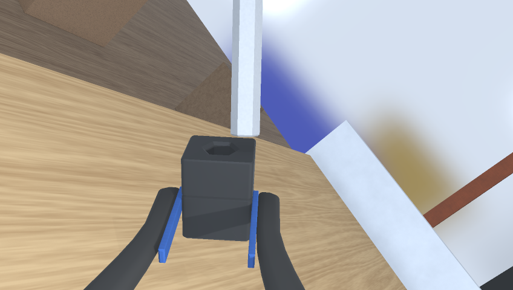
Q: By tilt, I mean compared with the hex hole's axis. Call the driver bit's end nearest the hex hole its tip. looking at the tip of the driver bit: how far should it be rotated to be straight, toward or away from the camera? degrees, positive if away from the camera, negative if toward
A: +16°
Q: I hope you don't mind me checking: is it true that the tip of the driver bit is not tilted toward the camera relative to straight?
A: No
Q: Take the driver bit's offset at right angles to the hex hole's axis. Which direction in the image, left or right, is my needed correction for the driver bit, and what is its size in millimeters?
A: Left, 7 mm
